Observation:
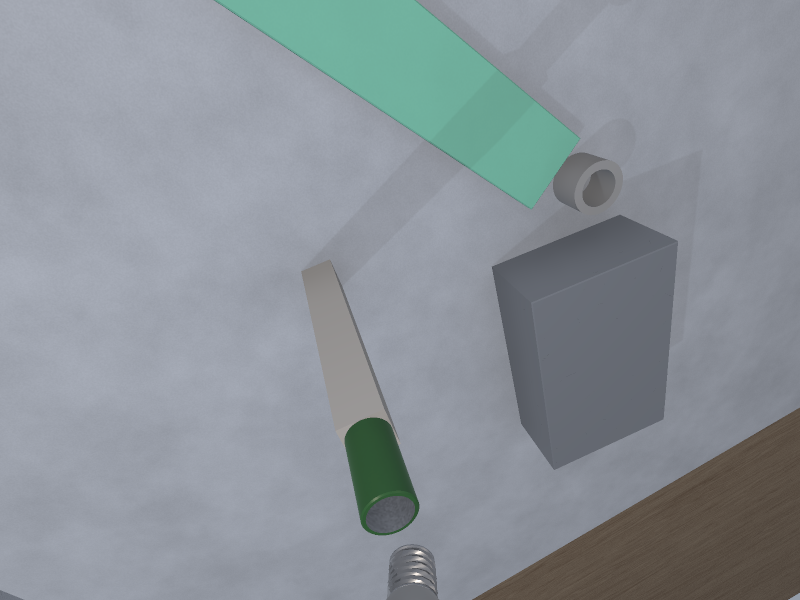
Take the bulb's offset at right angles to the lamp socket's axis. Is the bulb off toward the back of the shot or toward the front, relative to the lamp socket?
Toward the back
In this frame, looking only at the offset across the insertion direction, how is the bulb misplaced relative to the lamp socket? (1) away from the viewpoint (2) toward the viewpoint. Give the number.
1
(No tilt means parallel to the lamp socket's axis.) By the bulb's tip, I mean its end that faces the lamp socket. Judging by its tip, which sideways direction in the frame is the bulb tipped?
Right
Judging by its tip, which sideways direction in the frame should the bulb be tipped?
Left
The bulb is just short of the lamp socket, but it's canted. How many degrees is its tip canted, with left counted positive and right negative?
-13°
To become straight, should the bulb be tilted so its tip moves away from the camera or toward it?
It should be tilted so its tip moves toward the camera.
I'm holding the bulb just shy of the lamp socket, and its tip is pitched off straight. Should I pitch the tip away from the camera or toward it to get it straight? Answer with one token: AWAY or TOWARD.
TOWARD
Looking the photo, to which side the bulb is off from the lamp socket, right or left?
Right
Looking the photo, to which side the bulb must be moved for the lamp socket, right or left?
Left
